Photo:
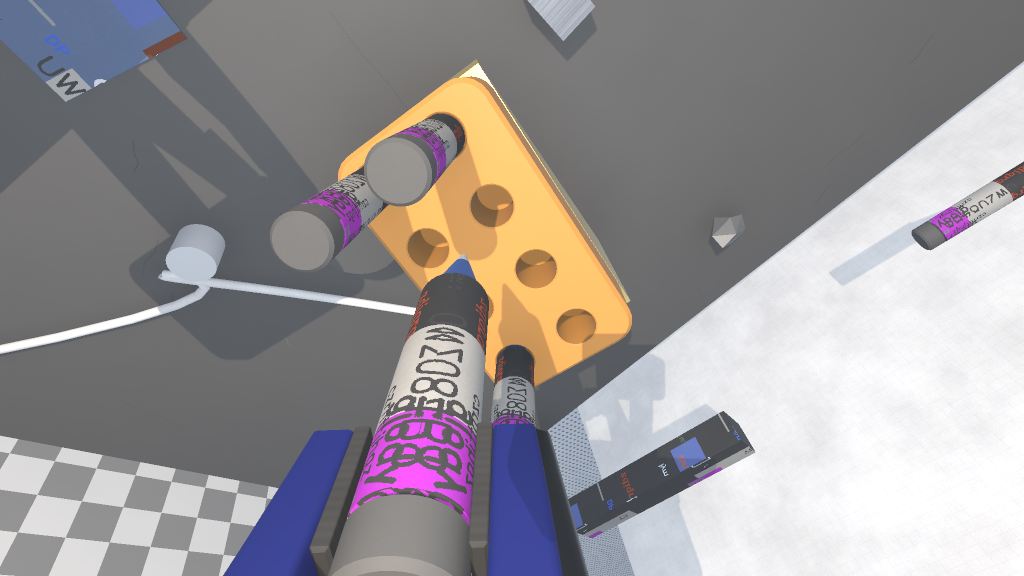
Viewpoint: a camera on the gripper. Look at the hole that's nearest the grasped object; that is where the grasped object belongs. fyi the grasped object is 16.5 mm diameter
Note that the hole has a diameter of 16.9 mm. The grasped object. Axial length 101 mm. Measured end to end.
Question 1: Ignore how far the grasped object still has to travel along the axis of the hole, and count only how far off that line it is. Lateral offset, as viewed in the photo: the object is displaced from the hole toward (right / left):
Left
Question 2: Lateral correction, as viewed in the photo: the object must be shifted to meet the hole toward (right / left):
Right
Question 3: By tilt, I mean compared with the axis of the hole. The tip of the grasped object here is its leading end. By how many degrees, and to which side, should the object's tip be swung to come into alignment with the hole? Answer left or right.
2.0 degrees, right
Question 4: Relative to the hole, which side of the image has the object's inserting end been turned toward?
Left
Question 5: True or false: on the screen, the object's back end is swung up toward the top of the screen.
False
